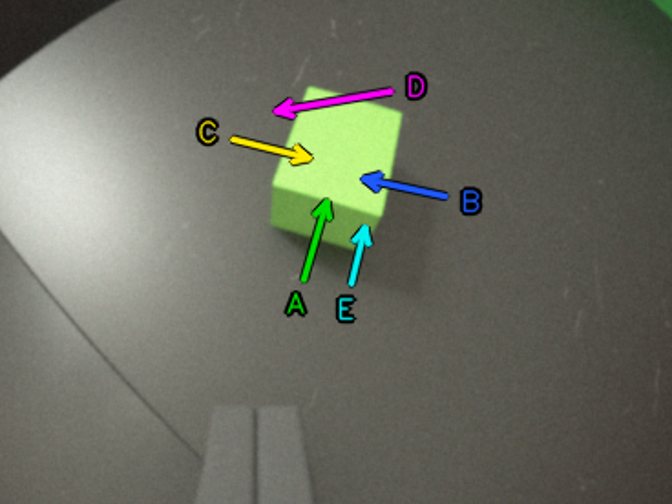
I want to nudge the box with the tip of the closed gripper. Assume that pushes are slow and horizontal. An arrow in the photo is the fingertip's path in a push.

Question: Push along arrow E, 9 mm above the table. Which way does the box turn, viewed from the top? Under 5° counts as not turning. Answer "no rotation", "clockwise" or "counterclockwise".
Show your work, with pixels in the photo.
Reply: The push goes from (351, 284) to (364, 228).
In the photo, it goes mostly up.
The center of mass is at (336, 167). Projected to the push's height, it's at (333, 179).
The push's line passes right of the center of mass.
Pushing up, right of the center of mass, turns it counterclockwise.
Answer: counterclockwise
